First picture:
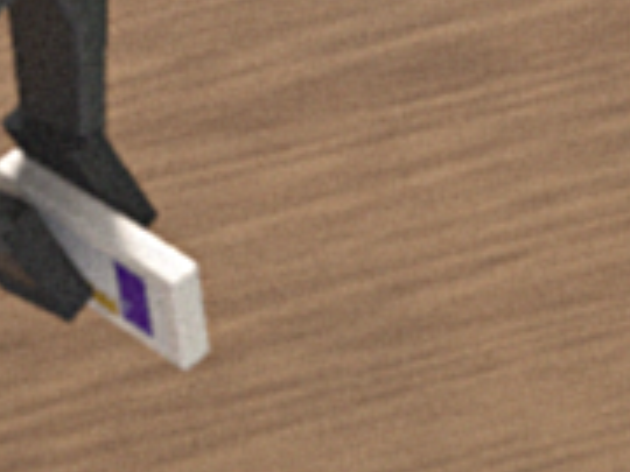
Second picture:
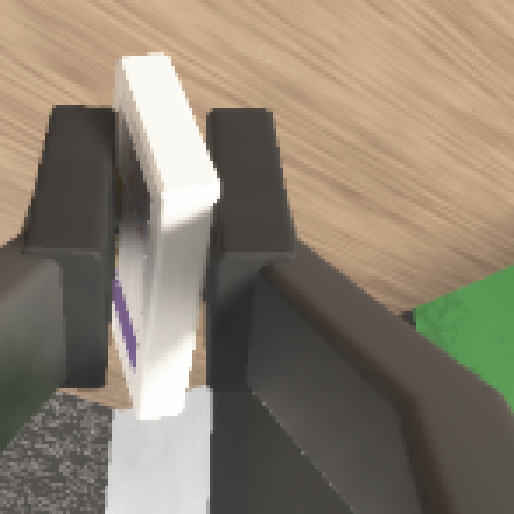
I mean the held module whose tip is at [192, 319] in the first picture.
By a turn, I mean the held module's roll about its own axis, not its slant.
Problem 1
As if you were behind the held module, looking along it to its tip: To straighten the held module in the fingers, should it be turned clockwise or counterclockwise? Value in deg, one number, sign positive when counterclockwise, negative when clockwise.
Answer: -14.8
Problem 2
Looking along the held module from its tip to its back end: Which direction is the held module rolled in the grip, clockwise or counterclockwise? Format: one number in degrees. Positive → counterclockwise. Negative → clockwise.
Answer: -14.8
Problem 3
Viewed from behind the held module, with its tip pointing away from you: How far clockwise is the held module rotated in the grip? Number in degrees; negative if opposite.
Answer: -14.8
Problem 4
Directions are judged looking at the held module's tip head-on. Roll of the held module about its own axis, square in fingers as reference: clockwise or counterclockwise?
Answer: clockwise
